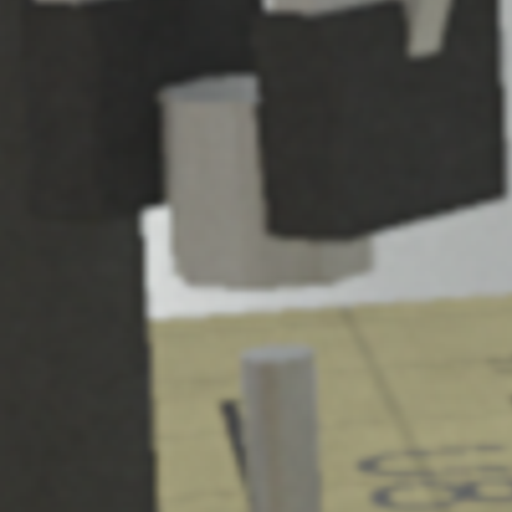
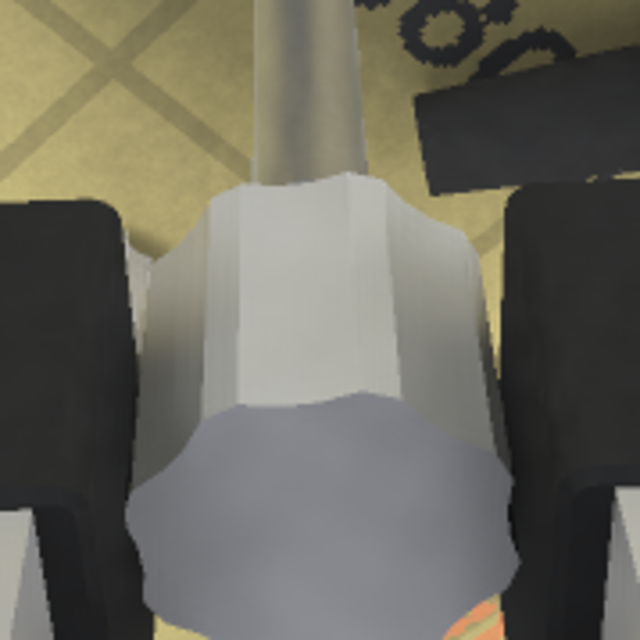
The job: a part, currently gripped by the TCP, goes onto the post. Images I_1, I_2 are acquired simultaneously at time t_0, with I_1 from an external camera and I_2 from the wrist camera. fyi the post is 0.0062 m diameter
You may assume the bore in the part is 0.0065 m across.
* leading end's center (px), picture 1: [273, 273]
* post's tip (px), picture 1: [277, 352]
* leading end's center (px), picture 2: [315, 309]
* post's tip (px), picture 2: [312, 229]
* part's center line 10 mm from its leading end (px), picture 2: [320, 452]
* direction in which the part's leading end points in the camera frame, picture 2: [-0.02, -0.58, 0.81]
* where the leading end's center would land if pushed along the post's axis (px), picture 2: [312, 229]
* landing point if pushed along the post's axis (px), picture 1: [277, 352]
